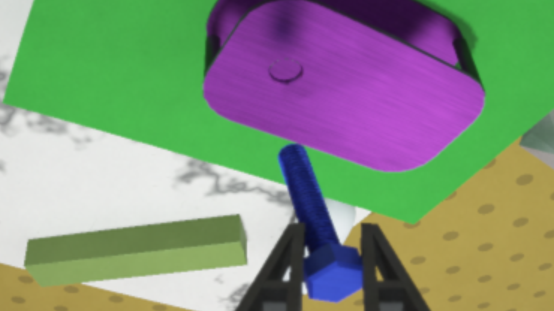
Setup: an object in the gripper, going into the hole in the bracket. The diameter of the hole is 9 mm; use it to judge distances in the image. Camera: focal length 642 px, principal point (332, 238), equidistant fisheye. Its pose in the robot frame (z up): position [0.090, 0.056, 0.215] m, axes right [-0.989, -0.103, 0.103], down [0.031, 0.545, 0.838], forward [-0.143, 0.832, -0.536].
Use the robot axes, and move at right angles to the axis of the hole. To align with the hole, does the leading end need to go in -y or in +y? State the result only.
-y
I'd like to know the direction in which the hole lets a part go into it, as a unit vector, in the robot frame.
[0.00, 0.00, -1.00]
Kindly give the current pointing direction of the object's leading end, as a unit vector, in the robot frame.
[0.14, 0.18, -0.97]
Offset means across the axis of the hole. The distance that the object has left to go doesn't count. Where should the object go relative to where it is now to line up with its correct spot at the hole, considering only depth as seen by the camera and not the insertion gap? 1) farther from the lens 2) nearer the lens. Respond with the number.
2
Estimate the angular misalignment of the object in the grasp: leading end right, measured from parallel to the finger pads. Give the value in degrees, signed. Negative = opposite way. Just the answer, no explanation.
-15
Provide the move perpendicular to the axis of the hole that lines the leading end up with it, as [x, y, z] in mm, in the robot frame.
[0.6, -7.3, 0.0]
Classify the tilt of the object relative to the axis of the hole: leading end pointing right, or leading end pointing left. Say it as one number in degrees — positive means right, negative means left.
-9
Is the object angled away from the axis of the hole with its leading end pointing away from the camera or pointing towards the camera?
Away
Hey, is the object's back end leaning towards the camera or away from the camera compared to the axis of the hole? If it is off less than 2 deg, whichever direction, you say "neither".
Towards
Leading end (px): (291, 154)
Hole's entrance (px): (285, 72)
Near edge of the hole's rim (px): (284, 60)
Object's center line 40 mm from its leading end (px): (330, 266)
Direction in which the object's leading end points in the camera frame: [-0.26, -0.71, 0.65]
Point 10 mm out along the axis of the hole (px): (287, 97)
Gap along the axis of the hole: 24.1 mm
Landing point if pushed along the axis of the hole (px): (286, 91)
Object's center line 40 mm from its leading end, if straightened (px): (303, 287)
